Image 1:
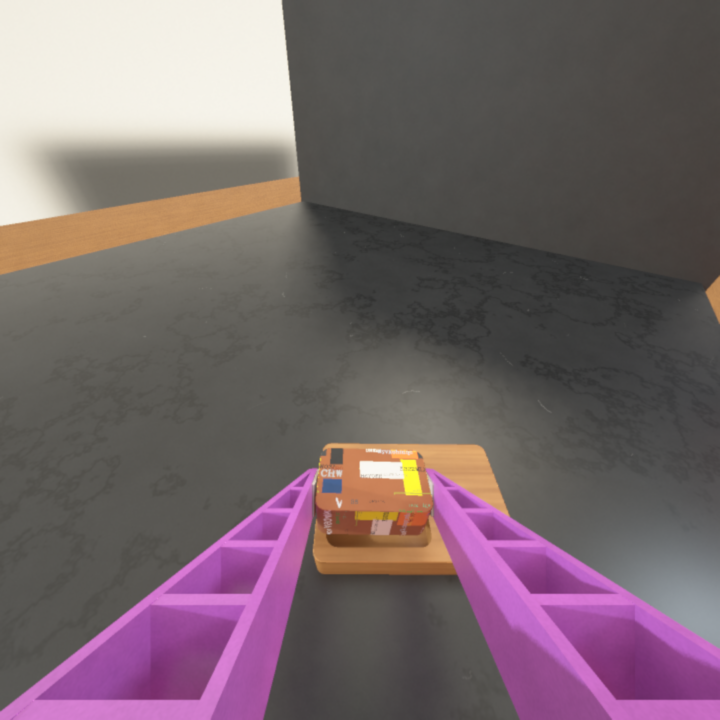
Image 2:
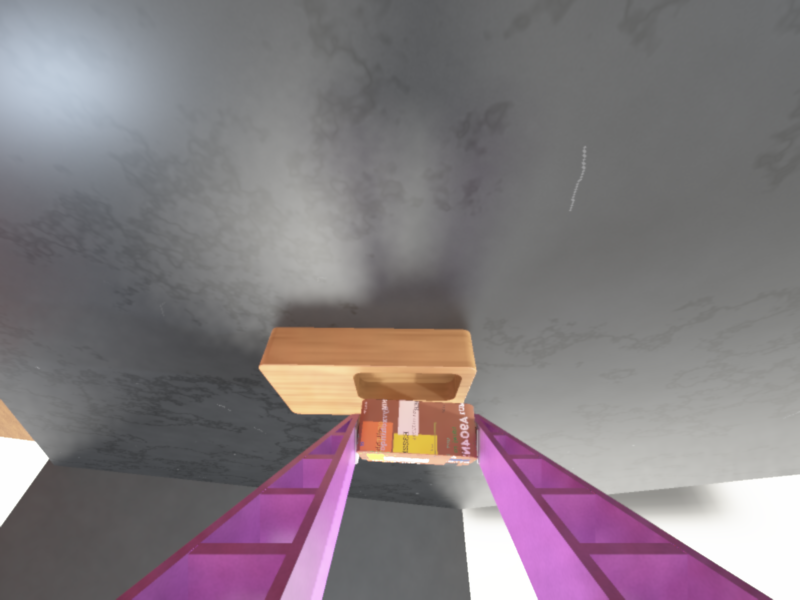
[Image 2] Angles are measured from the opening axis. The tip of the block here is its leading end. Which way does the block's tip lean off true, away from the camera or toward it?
Toward
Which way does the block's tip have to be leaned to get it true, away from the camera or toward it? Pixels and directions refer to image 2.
Away
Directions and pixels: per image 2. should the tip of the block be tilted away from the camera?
yes
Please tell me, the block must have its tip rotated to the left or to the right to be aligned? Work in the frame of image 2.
To the left.
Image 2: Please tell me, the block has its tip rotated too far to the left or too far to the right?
Too far to the right.
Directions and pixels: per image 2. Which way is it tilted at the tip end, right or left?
right
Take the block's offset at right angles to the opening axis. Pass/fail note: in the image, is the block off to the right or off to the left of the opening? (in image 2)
Off to the right
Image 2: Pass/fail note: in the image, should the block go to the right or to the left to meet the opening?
To the left
